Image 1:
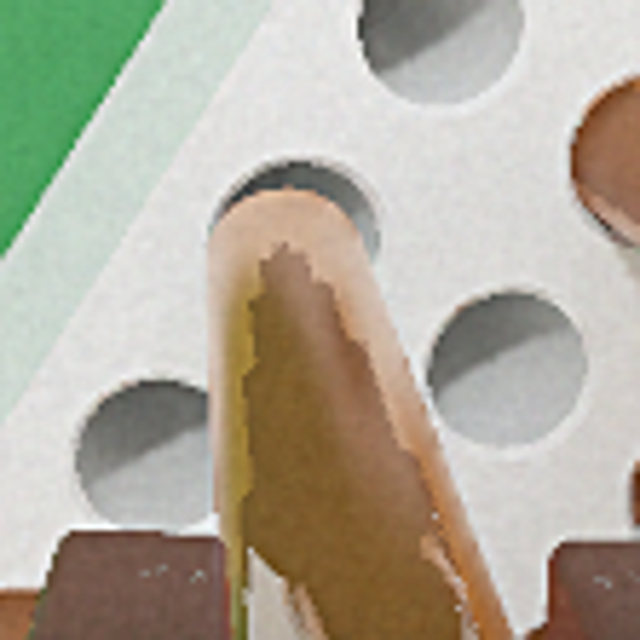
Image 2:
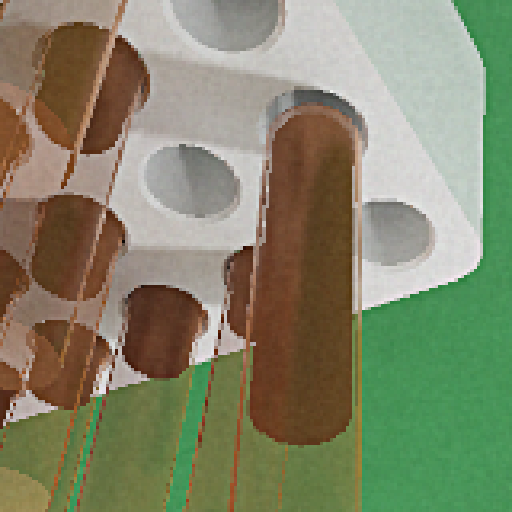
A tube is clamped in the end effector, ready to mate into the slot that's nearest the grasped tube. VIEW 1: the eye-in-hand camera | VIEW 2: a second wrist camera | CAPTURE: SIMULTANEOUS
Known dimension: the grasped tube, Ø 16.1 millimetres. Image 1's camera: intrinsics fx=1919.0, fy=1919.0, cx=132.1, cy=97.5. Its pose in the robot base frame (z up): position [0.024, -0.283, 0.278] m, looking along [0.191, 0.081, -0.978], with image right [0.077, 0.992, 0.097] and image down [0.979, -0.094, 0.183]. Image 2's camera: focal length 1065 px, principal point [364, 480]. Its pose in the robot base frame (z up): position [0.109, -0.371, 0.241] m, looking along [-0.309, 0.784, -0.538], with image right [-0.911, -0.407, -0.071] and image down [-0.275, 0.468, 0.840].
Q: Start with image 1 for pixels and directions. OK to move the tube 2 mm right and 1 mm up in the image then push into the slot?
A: No. Tilt the tube's rear end 7° right, pivoting on its tip. Then make that move, and push it straight in.
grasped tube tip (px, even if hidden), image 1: [284, 266]
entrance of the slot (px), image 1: [299, 246]
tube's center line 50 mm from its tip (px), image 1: [321, 442]
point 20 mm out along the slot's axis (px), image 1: [339, 303]
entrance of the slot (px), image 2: [313, 134]
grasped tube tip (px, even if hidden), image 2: [313, 143]
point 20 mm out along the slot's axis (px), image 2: [301, 217]
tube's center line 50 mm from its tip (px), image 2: [302, 356]
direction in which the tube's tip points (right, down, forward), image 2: [0.00, -0.78, 0.62]
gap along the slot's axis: 5 mm
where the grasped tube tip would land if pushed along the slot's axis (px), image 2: [316, 123]
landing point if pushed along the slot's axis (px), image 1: [276, 252]
